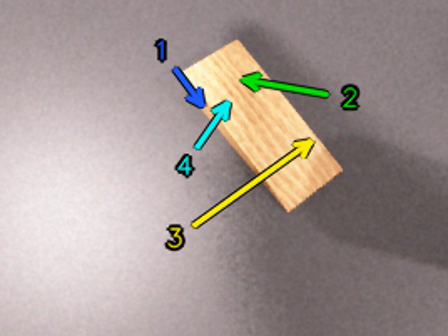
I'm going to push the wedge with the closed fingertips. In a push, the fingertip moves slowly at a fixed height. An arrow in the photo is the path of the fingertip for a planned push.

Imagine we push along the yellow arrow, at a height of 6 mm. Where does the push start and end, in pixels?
From (194, 225) to (310, 142)

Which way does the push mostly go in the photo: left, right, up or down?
right

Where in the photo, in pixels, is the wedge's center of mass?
(247, 108)

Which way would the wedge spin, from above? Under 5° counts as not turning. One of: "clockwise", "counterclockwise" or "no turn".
counterclockwise
